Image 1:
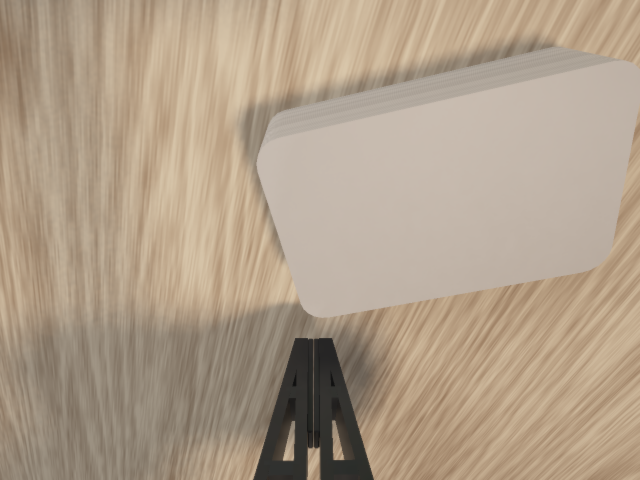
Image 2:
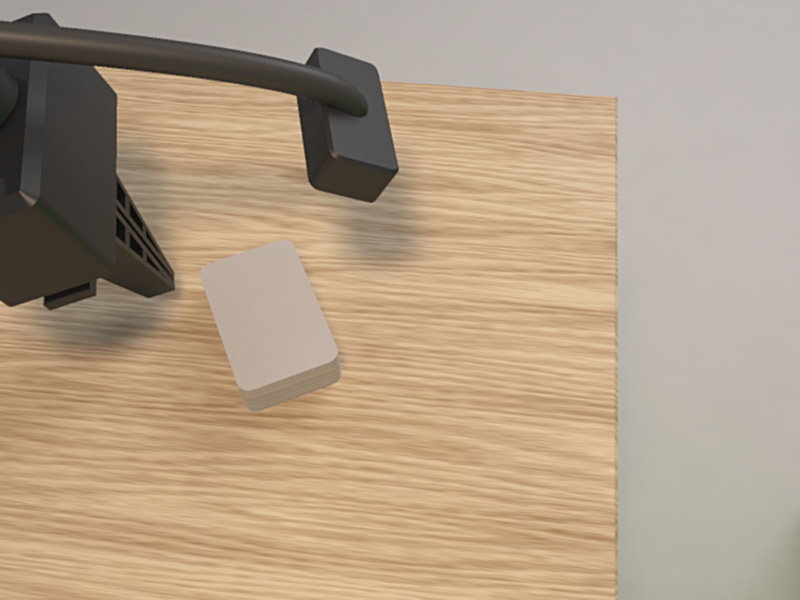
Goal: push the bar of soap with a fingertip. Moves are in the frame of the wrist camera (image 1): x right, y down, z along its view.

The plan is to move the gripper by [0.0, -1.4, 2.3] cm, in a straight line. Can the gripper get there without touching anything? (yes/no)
no
